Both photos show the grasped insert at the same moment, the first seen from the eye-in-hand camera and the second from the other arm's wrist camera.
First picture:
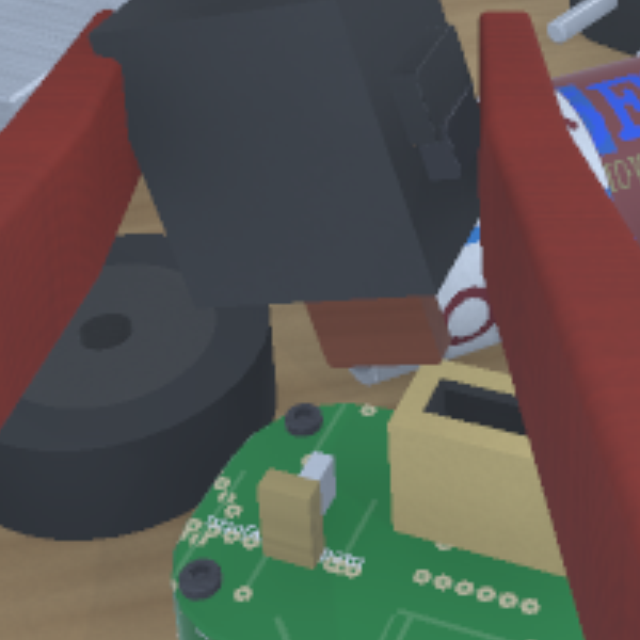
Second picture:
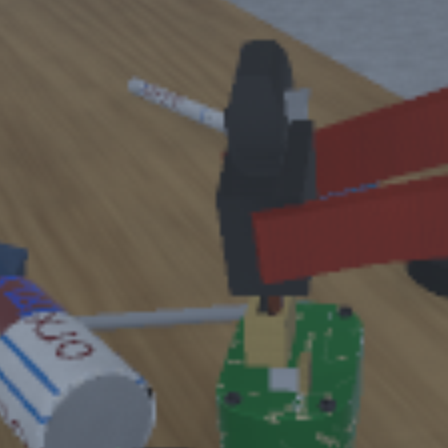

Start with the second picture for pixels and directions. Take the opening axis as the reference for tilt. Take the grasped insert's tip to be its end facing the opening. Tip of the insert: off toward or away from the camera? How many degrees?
Away, 16°

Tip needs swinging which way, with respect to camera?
Toward the camera.

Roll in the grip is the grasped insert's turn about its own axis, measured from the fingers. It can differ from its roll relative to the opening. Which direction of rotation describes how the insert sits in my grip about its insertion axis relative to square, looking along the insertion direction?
Clockwise

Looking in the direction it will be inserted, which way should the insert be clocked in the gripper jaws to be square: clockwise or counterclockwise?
Counterclockwise

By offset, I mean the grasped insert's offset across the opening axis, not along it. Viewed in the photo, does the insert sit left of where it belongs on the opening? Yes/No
No

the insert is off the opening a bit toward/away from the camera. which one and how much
toward, 10.5 mm

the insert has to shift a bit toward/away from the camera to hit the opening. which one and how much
away, 10.5 mm

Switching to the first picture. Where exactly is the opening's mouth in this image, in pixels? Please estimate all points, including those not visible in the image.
[500, 410]

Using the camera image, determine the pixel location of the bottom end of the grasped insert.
[390, 356]

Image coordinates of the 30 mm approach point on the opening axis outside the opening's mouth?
[496, 154]

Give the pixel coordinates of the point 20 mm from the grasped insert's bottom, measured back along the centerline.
[327, 181]

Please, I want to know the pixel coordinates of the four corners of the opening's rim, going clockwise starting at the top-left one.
[444, 383], [569, 412], [558, 438], [431, 408]

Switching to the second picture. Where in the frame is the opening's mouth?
[270, 299]

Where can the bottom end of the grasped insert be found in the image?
[279, 295]

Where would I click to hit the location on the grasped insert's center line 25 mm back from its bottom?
[271, 217]

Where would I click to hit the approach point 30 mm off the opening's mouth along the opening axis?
[265, 191]

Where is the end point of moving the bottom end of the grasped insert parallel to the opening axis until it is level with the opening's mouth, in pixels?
[279, 320]

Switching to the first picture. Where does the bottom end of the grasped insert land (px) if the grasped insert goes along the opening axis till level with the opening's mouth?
[393, 415]
